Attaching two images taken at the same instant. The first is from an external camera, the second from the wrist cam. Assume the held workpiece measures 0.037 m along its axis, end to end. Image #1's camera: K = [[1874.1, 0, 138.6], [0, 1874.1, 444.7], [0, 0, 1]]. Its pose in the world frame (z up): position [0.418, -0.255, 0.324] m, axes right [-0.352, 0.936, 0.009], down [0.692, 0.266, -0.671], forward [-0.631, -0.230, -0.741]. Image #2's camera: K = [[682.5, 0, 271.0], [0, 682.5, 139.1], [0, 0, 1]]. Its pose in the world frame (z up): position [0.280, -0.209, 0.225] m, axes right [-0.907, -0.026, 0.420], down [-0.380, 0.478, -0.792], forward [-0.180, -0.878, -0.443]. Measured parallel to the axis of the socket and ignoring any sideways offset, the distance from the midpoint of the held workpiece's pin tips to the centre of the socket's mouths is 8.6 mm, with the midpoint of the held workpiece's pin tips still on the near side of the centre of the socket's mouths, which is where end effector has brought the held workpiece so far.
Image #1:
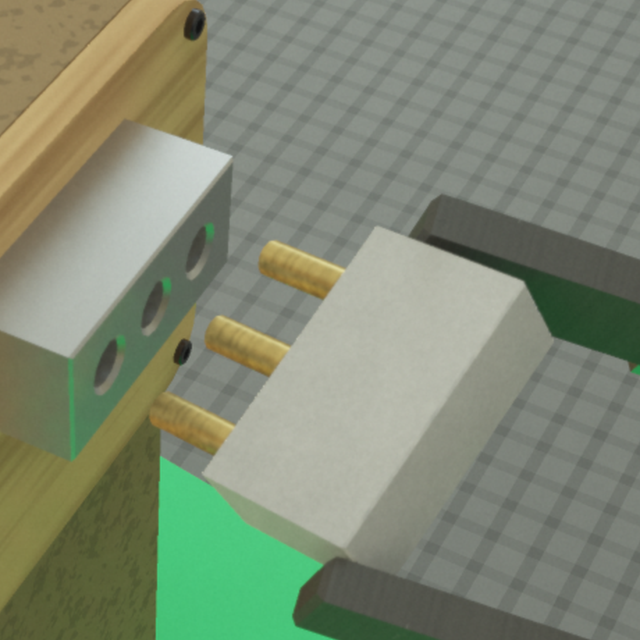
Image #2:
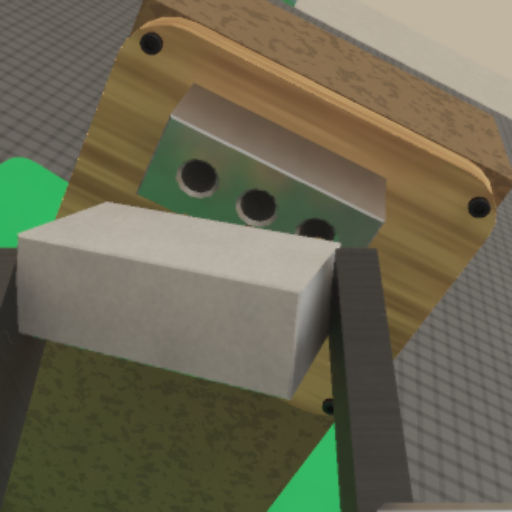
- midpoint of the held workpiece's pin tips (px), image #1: (217, 332)
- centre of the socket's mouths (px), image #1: (156, 306)
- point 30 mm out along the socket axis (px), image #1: (372, 389)
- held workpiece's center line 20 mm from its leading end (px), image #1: (337, 388)
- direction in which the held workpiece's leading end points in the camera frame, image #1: [-0.69, -0.37, 0.62]
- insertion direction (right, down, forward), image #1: [-0.88, -0.36, 0.32]
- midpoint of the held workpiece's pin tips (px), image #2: (248, 238)
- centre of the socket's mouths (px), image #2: (257, 207)
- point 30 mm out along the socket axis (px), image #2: (220, 315)
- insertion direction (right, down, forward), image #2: [0.15, -0.42, 0.89]
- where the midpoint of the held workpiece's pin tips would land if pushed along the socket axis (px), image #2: (257, 212)
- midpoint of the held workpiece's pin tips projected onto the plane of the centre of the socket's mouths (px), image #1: (157, 309)

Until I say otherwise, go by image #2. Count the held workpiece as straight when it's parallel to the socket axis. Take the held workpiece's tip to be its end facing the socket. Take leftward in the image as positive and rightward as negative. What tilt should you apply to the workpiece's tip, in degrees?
14°

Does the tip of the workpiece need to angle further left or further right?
Further left

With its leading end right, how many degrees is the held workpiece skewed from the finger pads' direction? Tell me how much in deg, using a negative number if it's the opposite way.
+17

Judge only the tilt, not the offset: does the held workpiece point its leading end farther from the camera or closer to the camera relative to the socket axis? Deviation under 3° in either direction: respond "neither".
farther

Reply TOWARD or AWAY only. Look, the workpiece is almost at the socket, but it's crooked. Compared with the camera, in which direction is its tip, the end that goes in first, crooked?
AWAY

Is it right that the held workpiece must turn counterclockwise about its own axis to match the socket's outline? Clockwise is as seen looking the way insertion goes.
no

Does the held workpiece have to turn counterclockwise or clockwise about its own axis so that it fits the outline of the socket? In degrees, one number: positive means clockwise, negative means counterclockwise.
+24

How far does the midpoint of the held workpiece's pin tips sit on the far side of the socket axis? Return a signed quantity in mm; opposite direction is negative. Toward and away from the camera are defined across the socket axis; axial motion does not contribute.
+1

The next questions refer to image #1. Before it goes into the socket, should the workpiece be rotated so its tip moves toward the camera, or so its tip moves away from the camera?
It should be rotated so its tip moves toward the camera.

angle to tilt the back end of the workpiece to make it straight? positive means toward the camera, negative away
-20°

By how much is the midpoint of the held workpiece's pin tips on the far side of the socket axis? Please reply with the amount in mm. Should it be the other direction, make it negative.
+1
